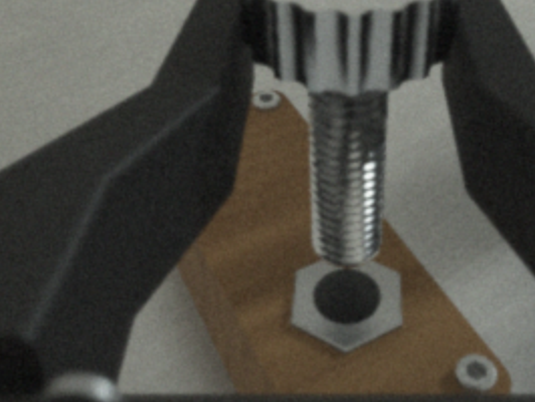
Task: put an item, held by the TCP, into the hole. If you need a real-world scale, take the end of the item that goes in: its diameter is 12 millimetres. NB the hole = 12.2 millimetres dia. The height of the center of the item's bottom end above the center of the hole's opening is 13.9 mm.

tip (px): (346, 242)
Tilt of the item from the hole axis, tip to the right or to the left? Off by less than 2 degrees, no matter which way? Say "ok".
ok
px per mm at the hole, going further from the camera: 4.6
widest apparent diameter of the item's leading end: 68 px
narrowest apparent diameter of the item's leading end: 52 px
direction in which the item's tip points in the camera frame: [0.00, 0.81, 0.59]
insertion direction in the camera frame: [0.00, 0.81, 0.58]
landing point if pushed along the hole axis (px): (346, 295)
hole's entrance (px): (346, 295)
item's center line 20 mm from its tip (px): (347, 154)
